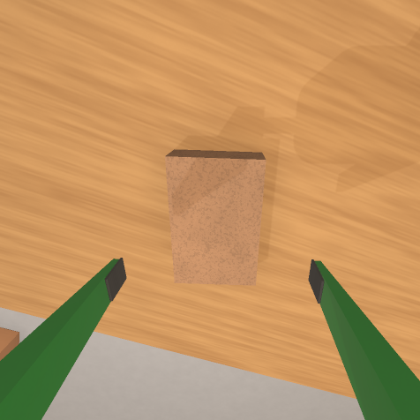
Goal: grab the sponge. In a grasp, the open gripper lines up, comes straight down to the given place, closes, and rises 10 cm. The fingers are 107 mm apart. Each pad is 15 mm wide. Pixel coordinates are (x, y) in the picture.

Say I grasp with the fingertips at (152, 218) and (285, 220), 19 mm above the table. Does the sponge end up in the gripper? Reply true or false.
true
